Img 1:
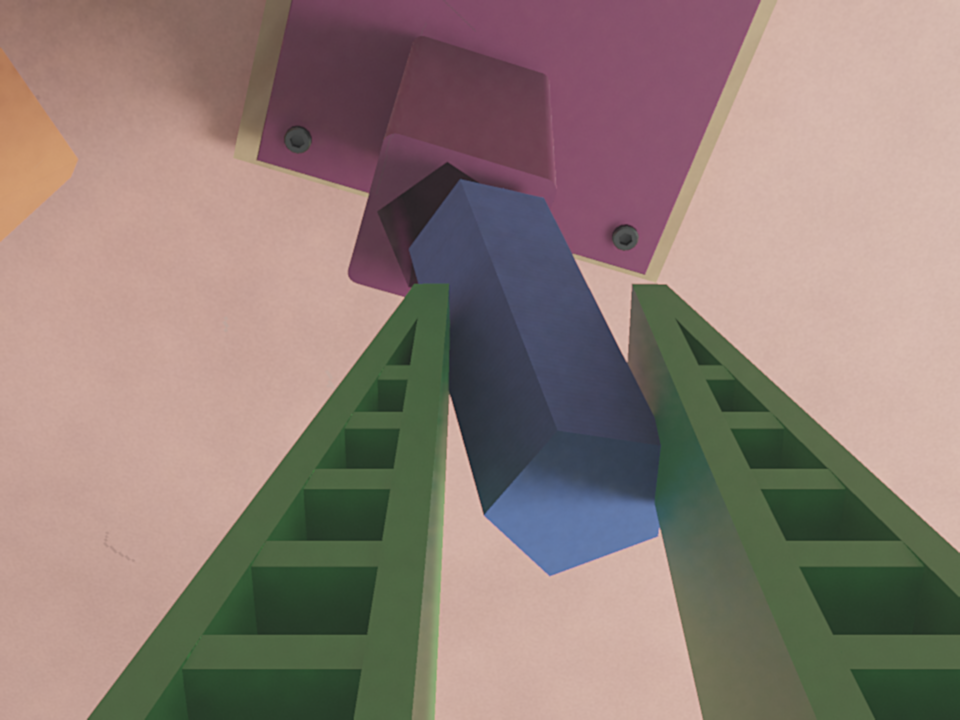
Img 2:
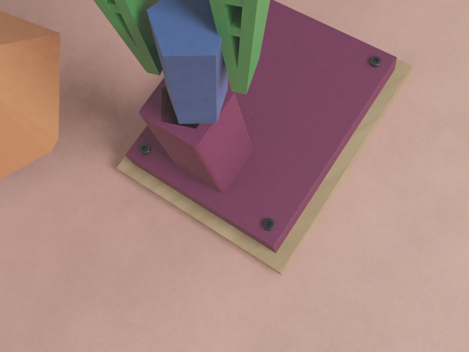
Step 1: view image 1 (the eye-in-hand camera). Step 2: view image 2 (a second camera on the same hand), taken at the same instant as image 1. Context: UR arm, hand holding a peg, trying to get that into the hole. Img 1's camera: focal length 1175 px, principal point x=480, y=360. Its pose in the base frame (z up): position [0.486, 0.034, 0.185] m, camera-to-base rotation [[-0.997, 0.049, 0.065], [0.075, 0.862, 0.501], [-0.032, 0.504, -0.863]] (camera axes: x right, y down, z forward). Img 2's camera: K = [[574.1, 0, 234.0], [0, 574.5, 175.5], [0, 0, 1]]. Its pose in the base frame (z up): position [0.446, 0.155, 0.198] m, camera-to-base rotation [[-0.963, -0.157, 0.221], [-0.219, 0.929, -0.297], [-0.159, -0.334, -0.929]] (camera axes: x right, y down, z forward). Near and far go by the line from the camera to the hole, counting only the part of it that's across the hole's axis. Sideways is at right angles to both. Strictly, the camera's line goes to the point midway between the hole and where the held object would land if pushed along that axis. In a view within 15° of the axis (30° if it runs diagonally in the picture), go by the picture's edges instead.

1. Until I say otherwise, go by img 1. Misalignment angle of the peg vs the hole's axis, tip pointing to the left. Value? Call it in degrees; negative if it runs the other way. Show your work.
Tip at x=483, y=242
30 mm back along its center line: x=542, y=394
If it were straight, that would be at x=473, y=375
The difference has a component of 70.8 px to the right
At about 10.52 px/mm, that's 70.8 / 10.52 = 6.7 mm
Its rear end leans asin(6.7 / 30) = 13° that way, so its tip points to the left
=> 13

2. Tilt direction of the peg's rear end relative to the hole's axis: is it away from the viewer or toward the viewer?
Away

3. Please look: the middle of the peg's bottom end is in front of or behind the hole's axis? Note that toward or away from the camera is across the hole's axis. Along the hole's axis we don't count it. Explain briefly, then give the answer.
Img 1: tip at x=483, y=242, hole at x=449, y=232
Img 2: tip at x=197, y=98, hole at x=186, y=102
Let g be the gap along the axis, d the offset away from img 1's camera, and s the offset to the right in img 1
s ≈ 4.1 mm
In img 1 it looks 0.5 mm out along the axis: 0.41 g + 0.91 d - 0.03 s = 0.5
In img 2 it looks -0.6 mm out along the axis: 0.51 g - 0.57 d - 0.65 s = -0.6
Solving: g = 3.2 mm, d = -0.8 mm
=> In front

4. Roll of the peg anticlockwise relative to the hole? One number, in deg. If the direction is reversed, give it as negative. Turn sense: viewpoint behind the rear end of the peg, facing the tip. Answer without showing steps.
17
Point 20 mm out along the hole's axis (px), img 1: x=439, y=311
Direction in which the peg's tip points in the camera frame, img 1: [-0.19, -0.57, 0.80]
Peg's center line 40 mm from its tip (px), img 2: x=190, y=34
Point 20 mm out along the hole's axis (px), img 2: x=167, y=65
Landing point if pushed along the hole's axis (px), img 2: x=200, y=104
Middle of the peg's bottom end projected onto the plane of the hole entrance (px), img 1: x=484, y=230

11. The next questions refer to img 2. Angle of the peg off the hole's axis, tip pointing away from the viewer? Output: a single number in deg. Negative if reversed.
12

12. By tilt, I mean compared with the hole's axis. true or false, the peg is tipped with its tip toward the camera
false

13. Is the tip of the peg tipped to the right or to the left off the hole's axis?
Left

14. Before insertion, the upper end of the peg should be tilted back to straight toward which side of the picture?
Left
